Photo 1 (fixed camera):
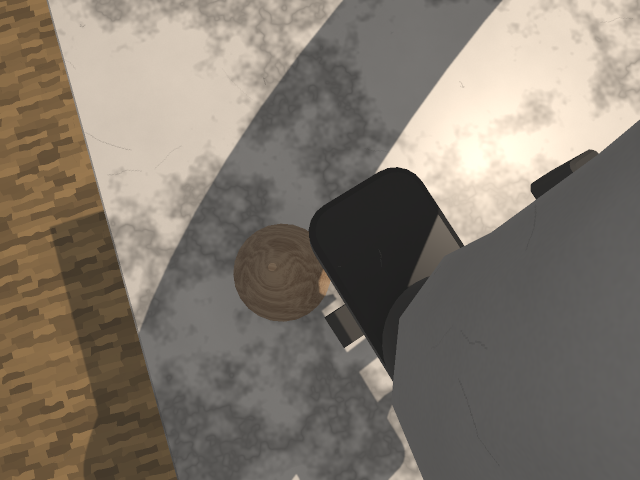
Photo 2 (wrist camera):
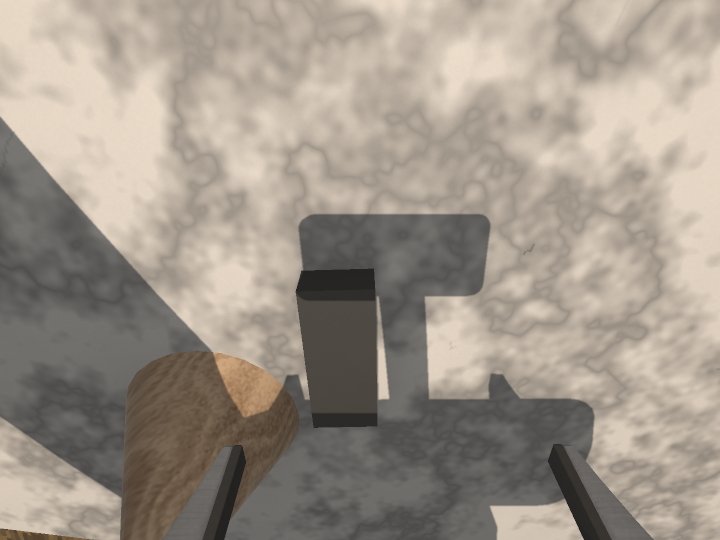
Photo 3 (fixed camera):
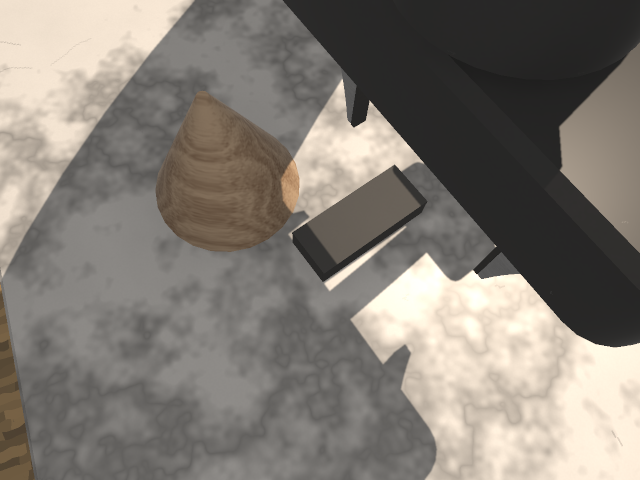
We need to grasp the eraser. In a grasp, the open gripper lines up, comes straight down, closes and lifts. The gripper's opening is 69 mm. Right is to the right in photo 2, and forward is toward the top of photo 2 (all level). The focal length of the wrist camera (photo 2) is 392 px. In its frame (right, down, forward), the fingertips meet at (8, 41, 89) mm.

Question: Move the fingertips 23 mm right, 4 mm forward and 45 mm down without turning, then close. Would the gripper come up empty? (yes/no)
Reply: yes

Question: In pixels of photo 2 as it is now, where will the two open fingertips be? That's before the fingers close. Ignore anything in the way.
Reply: (350, 319) and (564, 318)

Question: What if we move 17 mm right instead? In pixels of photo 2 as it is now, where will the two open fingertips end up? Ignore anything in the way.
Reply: (319, 452) and (625, 451)
